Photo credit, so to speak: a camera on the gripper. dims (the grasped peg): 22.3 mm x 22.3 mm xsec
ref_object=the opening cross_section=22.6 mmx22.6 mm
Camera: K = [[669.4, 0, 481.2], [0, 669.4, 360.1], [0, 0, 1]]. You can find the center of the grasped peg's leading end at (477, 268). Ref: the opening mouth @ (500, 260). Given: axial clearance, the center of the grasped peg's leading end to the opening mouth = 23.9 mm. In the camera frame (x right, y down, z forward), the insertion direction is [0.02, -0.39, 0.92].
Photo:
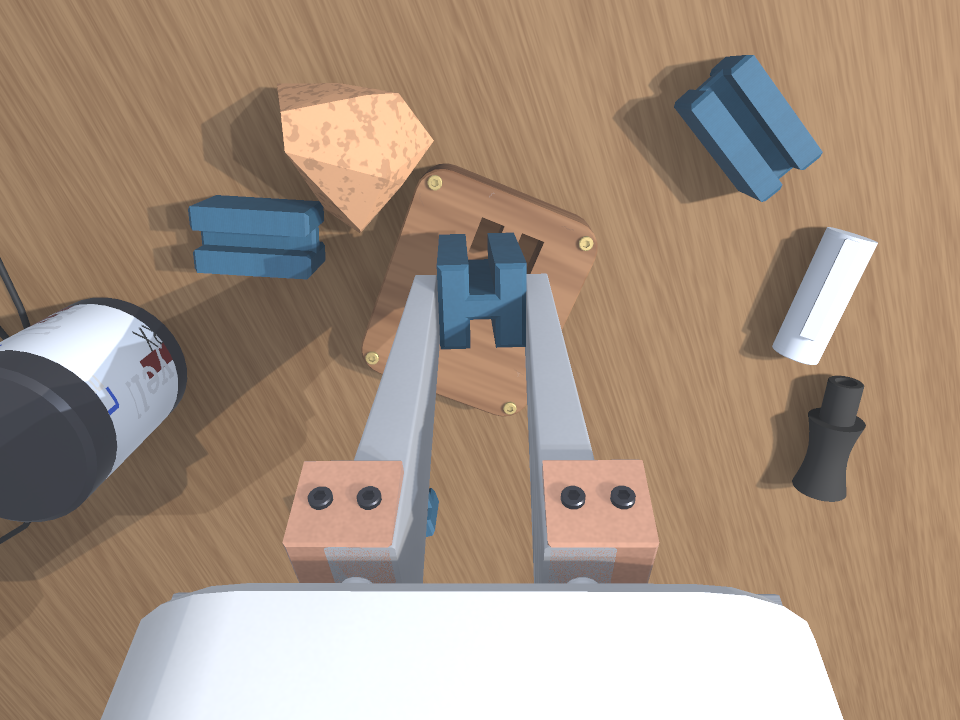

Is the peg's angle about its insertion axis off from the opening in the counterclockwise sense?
Yes.
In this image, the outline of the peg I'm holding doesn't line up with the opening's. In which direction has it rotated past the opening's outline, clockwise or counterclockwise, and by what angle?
Counterclockwise, 22.5°.
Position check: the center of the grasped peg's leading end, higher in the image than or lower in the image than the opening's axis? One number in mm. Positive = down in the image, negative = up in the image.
-3.4
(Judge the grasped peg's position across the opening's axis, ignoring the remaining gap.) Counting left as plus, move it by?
-7.3 mm
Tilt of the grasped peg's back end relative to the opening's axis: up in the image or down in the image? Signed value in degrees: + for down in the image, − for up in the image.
-0.7
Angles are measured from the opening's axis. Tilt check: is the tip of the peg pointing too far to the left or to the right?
left
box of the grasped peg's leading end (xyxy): [443, 235, 509, 301]
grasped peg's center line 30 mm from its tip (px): (481, 297)
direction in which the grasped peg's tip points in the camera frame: [-0.04, -0.38, 0.92]
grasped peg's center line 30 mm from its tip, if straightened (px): (473, 298)
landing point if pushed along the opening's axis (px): (479, 250)
